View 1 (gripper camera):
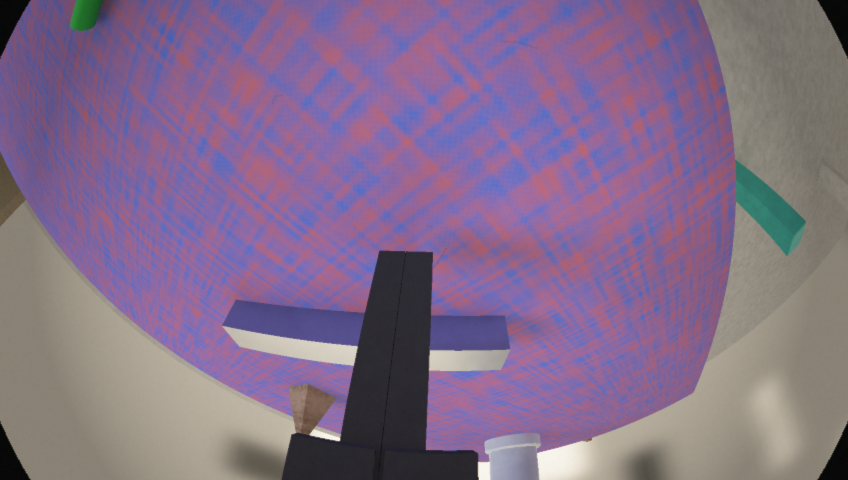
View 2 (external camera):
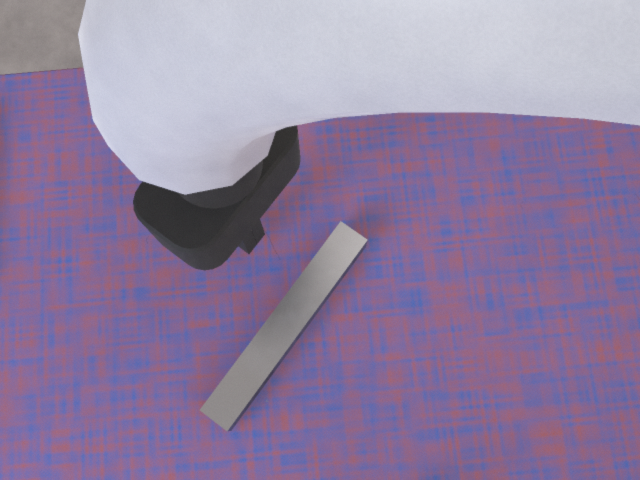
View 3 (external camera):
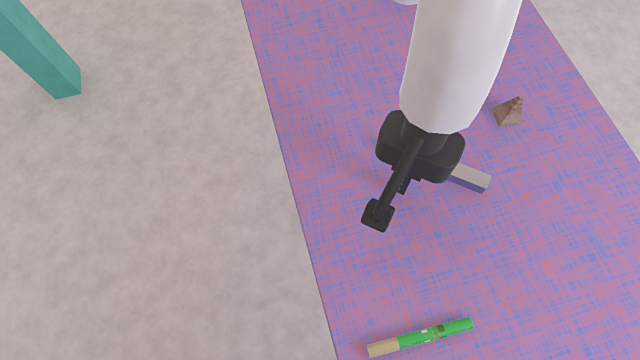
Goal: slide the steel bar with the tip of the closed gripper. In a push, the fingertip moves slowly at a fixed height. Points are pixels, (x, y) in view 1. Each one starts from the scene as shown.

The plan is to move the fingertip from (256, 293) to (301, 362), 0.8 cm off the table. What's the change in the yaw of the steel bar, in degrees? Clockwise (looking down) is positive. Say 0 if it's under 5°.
-40

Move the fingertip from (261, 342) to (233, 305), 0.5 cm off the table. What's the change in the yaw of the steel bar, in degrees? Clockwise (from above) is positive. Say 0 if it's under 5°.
18

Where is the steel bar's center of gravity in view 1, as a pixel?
(354, 339)

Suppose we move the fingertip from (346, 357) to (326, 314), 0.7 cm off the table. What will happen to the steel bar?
It slides, and turns clockwise by about 25° (seen from above).

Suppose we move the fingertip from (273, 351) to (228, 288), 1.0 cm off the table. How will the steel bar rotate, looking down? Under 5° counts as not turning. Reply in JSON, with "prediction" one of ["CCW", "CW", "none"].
{"prediction": "CW"}

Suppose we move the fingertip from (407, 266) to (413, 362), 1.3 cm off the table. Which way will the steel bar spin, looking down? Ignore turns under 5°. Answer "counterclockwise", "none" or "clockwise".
clockwise

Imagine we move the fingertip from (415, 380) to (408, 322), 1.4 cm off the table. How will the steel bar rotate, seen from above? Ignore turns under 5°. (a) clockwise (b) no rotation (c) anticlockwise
c

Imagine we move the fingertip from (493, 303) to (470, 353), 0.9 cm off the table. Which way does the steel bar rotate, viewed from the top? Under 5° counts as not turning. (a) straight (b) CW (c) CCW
b

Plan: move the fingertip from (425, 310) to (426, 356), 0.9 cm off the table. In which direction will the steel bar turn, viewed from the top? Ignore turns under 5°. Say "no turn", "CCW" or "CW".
CW
